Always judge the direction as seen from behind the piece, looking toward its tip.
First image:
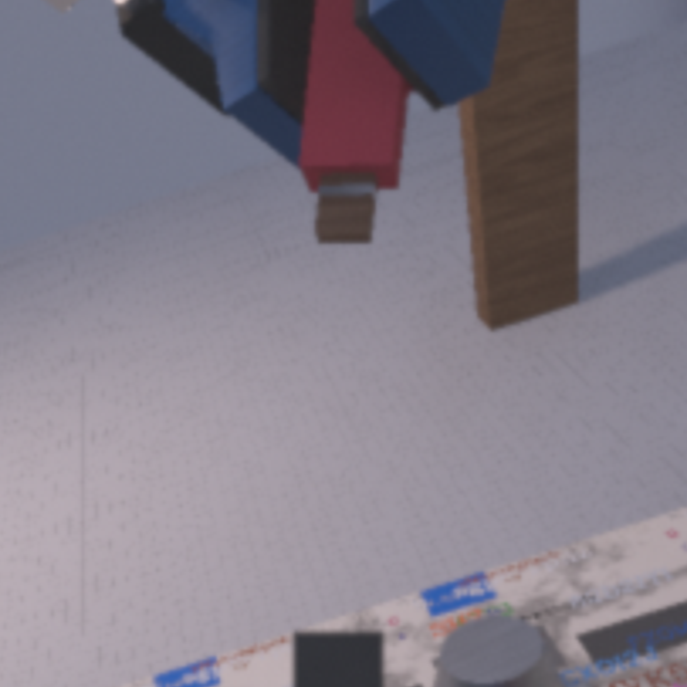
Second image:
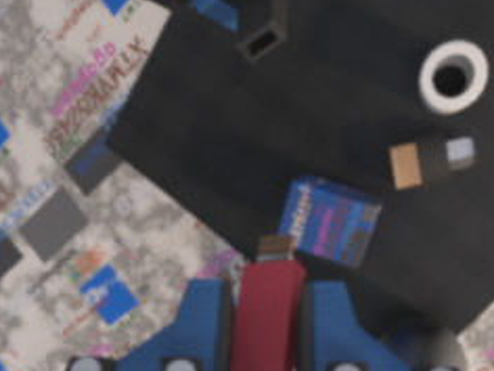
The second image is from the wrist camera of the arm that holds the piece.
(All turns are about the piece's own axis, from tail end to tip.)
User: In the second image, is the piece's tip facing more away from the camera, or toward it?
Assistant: Away

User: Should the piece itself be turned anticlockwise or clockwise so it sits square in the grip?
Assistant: Clockwise
